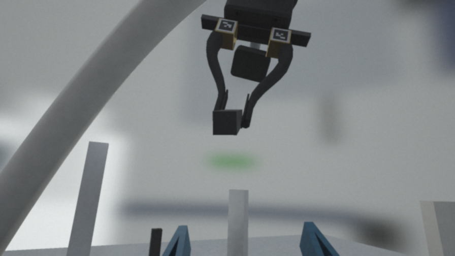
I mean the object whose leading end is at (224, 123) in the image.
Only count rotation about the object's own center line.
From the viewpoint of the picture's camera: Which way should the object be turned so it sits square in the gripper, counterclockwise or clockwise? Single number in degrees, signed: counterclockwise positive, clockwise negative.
-12
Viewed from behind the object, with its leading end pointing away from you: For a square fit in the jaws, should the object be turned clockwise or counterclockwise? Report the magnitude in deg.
Counterclockwise, 12 degrees
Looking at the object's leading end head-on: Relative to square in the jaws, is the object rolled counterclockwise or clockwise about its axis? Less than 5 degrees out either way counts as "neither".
Counterclockwise
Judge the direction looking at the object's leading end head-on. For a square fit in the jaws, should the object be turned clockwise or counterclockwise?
Clockwise
